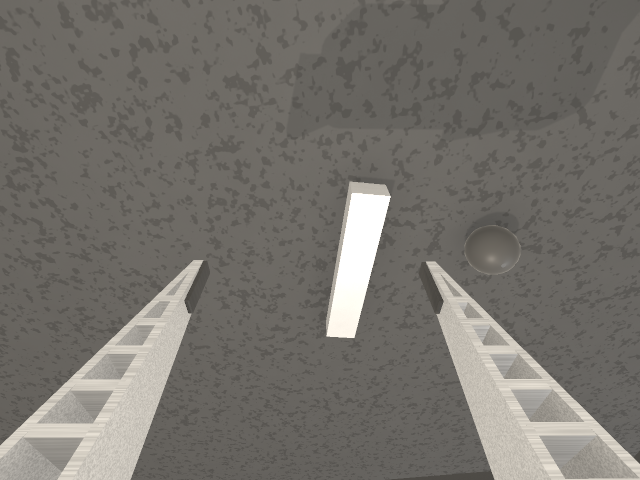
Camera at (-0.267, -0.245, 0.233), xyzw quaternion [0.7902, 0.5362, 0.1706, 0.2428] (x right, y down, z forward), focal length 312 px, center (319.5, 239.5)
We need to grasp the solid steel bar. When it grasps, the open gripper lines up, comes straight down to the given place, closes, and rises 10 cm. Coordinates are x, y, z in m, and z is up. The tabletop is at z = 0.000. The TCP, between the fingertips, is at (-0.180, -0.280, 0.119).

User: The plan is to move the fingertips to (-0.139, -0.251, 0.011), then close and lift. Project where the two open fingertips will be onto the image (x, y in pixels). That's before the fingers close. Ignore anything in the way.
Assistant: (307, 207) and (429, 208)

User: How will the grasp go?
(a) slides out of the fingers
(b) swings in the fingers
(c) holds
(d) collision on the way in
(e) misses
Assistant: b
